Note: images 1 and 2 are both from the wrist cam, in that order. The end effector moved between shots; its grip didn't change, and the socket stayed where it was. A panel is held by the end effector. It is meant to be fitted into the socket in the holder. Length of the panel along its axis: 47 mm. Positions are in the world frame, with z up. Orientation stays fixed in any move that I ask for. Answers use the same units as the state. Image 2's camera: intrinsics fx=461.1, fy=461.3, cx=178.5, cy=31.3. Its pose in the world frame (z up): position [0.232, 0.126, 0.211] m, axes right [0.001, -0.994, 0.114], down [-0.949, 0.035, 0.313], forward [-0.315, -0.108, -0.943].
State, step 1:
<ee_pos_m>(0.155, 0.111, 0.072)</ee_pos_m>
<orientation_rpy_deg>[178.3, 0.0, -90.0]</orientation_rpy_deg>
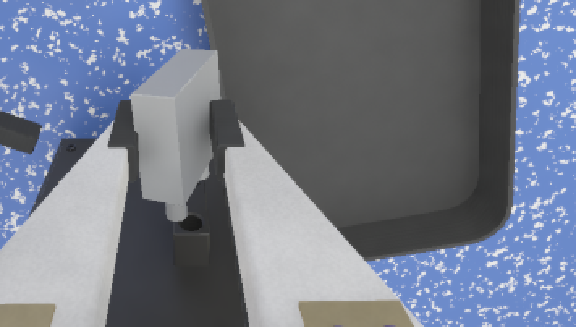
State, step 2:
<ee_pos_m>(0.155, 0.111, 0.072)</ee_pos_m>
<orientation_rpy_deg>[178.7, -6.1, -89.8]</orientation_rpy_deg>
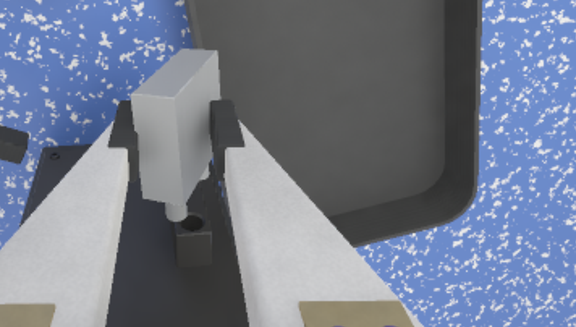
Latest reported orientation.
[178.7, -6.1, -89.8]
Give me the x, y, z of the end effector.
(0.155, 0.111, 0.072)
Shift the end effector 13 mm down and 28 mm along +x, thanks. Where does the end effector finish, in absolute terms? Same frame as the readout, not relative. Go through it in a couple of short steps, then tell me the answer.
Now at (0.155, 0.111, 0.072)
Move by (0.028, 0.000, -0.013)
x: 0.155 + 0.028 = 0.183
y: 0.111 + 0.000 = 0.111
z: 0.072 - 0.013 = 0.059
Answer: (0.183, 0.111, 0.059)
